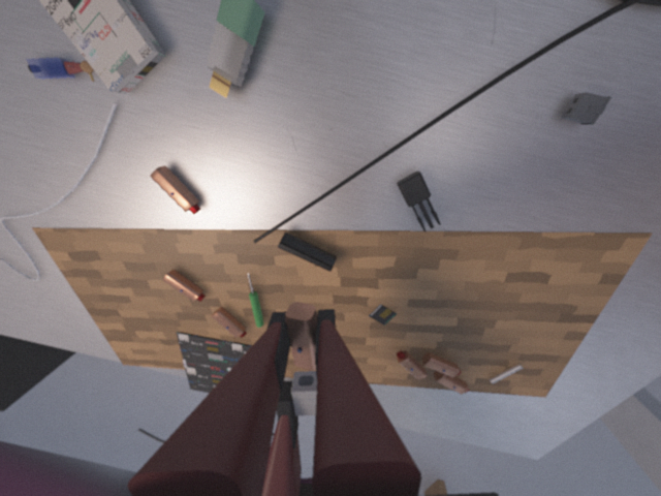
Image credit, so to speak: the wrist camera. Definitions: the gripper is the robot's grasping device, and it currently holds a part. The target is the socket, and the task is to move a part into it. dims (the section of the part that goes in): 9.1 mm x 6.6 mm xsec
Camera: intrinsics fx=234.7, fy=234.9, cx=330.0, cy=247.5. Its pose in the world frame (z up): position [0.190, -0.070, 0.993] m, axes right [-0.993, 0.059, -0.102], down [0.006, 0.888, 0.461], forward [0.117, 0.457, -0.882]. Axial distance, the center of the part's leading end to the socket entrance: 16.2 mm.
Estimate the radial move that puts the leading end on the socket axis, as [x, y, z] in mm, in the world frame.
[3.4, 0.1, -1.5]
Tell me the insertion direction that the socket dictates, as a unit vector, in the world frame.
[0.00, 1.00, 0.08]
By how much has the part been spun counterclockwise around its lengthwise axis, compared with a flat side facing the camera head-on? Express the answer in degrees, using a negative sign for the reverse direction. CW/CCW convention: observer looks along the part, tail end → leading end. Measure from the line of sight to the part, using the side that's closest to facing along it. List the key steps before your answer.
Across its leading end, its midline runs from (302,363) to (314,366)
Square to the camera, that would run from (301,366) to (315,363)
So it's rolled about 29° clockwise
Final answer: -29
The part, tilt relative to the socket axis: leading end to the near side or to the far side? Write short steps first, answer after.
Leading end at (308,365)
30 mm back along its center line: (303,332)
If it were straight, that would be at (304,327)
The difference has a component of 4.5 px to the near side
At about 1.21 px/mm, that's 4.5 / 1.21 = 3.7 mm
Its tail end leans asin(3.7 / 30) = 7° that way, so its leading end points to the far side
Final answer: Far side
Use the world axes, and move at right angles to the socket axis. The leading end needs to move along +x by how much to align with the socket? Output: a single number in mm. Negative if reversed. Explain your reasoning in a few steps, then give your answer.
Move right ≈ -2.9 mm, along [-0.95, 0.02, -0.30]
Move to the far side ≈ 2.4 mm, along [0.30, 0.07, -0.95]
x: -2.9 × -0.95 + 2.4 × 0.3 = 3.5 mm
Final answer: 3.5
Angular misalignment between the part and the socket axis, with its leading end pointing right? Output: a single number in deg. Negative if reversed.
1
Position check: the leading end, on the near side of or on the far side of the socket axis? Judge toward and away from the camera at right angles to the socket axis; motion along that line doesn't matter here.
Near side
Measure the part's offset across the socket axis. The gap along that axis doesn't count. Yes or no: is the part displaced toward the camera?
Yes
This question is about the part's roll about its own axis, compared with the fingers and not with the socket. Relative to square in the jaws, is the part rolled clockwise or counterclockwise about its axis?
Clockwise
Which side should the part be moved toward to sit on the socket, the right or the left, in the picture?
left
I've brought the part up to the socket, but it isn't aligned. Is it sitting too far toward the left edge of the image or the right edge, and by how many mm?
The right edge, 2.9 mm
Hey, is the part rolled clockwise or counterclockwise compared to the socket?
Clockwise
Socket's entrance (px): (306,380)
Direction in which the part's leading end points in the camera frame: [0.04, 0.87, 0.50]
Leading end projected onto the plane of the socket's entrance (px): (310,383)
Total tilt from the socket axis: 7 degrees
